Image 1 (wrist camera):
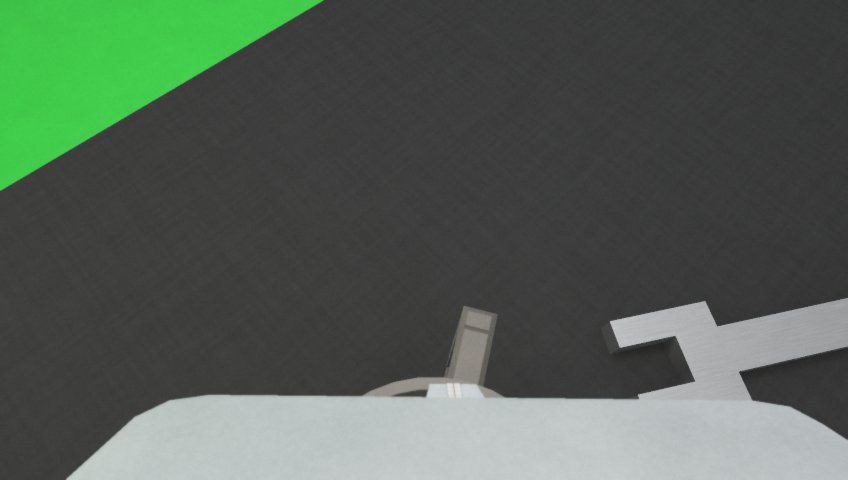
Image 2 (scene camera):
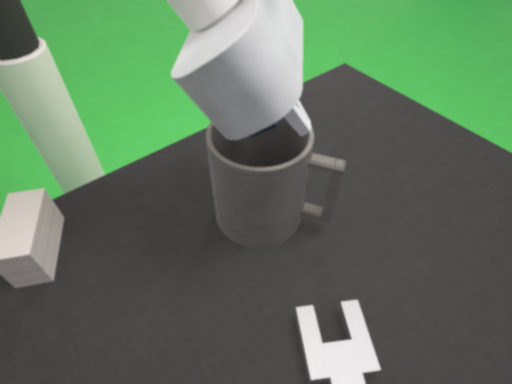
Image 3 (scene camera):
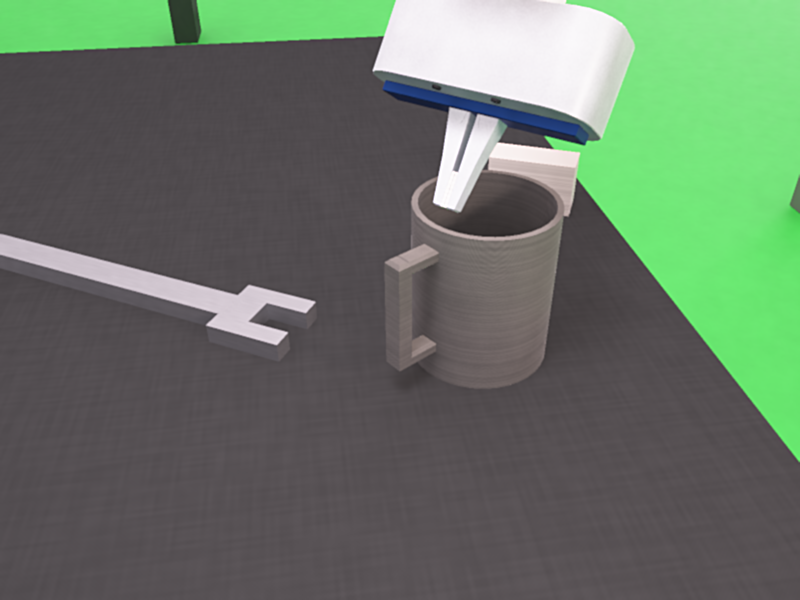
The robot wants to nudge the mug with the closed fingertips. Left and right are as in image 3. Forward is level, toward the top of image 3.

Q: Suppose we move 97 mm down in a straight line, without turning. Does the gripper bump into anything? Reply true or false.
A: true
